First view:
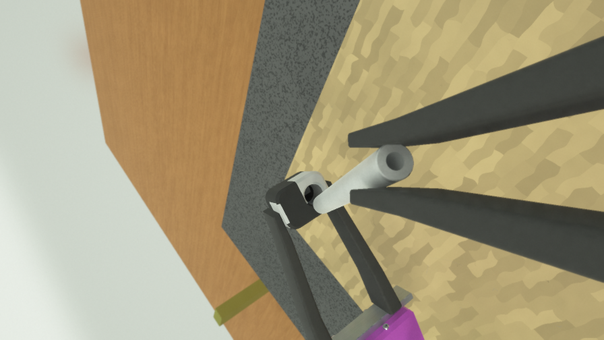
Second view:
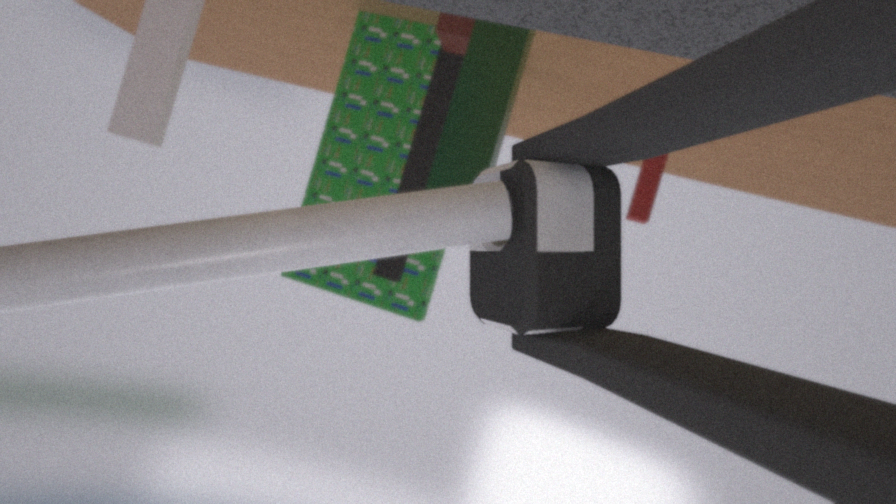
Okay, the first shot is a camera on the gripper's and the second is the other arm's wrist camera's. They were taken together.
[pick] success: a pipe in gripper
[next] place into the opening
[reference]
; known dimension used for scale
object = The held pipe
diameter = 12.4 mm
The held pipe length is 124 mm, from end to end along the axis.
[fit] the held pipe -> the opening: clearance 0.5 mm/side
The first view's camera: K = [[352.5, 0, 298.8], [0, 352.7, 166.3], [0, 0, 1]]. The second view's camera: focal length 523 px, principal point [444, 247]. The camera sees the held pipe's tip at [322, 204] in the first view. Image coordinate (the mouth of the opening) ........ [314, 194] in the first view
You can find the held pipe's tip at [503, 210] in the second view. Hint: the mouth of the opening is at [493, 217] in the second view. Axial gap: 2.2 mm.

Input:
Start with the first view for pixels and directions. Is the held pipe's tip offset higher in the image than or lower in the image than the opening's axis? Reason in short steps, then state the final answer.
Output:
Tip at [322, 204], opening at [314, 194]
Gap along the axis ≈ 2.2 mm
Pushed straight in, it lands at [321, 203]
Its miss has a component of 8.6 px toward the bottom of the picture
Scale that way ≈ 1.54 px/mm
Offset = 8.6 / 1.54 = 5.6 mm
Answer: lower
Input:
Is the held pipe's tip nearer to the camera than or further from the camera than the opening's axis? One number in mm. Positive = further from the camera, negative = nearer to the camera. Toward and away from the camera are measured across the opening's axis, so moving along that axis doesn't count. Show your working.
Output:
The first view: tip at [322, 204], opening at [314, 194]
The second view: tip at [503, 210], opening at [493, 217]
Let g be the gap along the axis, d the offset away from the first view's camera, and s the offset downward in the first view
s ≈ 5.6 mm
In the first view it looks 5.8 mm out along the axis: 0.43 g + 0.9 d - 0.03 s = 5.8
In the second view it looks -1.9 mm out along the axis: 0.87 g - 0.27 d - 0.41 s = -1.9
Solving: g = 2.2 mm, d = 5.6 mm
Answer: 5.6
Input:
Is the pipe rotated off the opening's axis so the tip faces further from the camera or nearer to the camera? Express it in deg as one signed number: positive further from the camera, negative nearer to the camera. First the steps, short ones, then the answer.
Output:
Tip at [322, 204]
50 mm back along its center line: [340, 193]
If it were straight, that would be at [365, 211]
The difference has a component of 24.4 px nearer to the camera
At about 1.67 px/mm, that's 24.4 / 1.67 = 14.6 mm
Its back end leans asin(14.6 / 50) = 17° that way, so its tip points further from the camera
Answer: 17
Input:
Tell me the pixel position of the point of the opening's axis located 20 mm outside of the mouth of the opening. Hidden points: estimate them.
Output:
[328, 195]
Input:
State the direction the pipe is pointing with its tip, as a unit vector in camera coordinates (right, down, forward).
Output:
[-0.12, 0.21, 0.97]
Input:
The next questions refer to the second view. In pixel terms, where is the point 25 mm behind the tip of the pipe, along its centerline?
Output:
[383, 226]
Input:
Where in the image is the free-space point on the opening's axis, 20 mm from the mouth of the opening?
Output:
[409, 214]
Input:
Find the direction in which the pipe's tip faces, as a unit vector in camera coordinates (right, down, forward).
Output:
[0.98, -0.14, 0.12]
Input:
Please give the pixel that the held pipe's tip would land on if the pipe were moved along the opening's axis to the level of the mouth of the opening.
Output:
[511, 210]
